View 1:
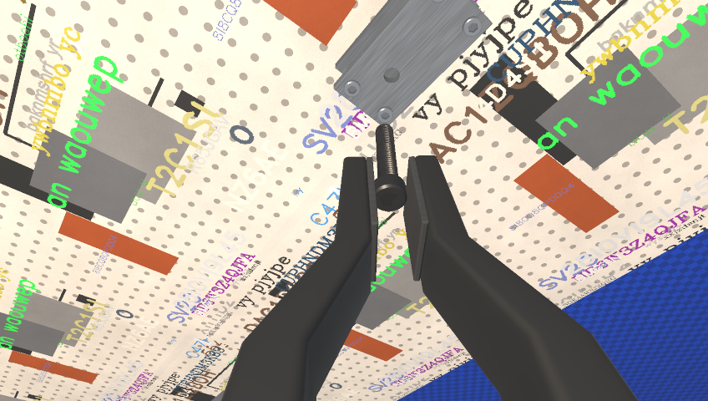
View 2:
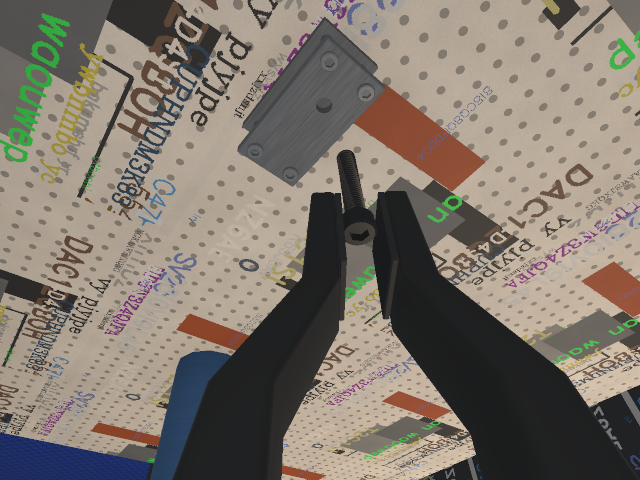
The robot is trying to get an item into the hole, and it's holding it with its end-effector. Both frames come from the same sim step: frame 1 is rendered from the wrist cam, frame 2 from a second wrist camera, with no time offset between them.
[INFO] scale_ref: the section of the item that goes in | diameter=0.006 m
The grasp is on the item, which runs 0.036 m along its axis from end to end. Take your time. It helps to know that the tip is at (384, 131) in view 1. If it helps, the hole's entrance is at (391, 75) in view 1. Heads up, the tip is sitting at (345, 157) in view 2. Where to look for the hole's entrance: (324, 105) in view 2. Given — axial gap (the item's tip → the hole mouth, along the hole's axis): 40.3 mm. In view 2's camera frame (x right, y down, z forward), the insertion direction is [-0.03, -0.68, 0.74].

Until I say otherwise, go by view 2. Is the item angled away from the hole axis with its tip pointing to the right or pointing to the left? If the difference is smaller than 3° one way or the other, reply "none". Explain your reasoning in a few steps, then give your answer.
Tip at (345, 157)
30 mm back along its center line: (356, 219)
If it were straight, that would be at (354, 217)
The difference has a component of 1.9 px to the right
At about 3.77 px/mm, that's 1.9 / 3.77 = 0.5 mm
Its back end leans asin(0.5 / 30) = 1° that way, so its tip points to the left
Final answer: none
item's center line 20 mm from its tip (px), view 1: (386, 165)
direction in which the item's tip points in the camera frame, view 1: [0.02, -0.64, 0.77]
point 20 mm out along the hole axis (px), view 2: (326, 130)
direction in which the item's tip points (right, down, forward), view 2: [-0.05, -0.69, 0.72]
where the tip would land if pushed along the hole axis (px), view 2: (337, 101)
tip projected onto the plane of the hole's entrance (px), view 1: (378, 78)
